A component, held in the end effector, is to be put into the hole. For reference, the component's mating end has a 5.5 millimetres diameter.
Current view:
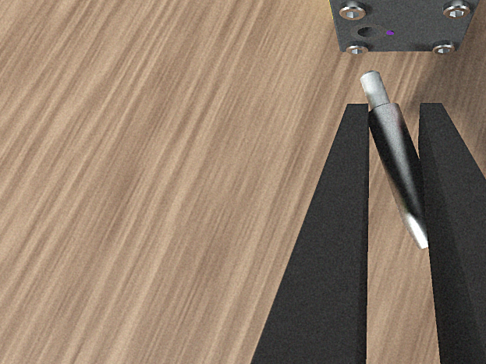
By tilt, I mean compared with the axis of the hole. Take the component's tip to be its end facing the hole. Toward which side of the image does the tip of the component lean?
Left
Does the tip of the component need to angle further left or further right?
Further right
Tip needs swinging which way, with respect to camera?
Toward the camera.
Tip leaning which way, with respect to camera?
Away from the camera.
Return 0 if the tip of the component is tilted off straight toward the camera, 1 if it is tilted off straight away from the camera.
1
